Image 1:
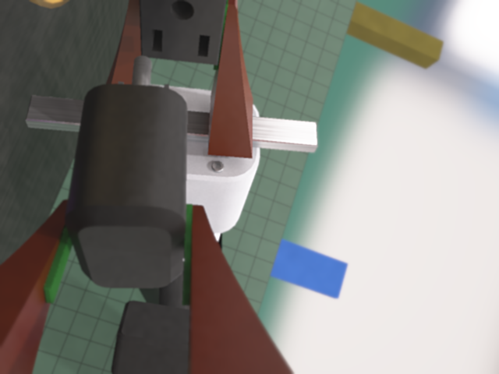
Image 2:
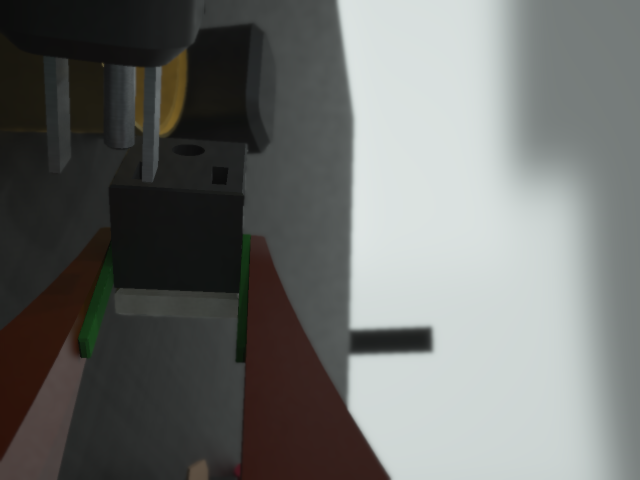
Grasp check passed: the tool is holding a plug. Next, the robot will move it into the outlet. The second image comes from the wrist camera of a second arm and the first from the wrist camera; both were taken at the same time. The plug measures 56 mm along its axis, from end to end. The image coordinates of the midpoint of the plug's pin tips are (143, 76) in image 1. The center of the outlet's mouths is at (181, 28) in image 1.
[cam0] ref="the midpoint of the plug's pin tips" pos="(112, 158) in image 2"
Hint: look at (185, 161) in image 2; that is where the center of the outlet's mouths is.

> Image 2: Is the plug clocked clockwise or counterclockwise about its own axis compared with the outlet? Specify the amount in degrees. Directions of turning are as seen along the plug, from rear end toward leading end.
1° counterclockwise
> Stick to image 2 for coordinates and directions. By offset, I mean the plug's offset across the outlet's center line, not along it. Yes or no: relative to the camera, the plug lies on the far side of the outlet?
No
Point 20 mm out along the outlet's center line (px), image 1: (176, 83)
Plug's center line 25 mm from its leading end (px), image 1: (138, 147)
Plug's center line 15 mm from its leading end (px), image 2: (112, 60)
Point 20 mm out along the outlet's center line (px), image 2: (185, 47)
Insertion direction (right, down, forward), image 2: [-0.10, 0.88, 0.47]
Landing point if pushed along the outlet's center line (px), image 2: (114, 190)
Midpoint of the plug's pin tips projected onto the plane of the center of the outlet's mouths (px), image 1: (145, 63)
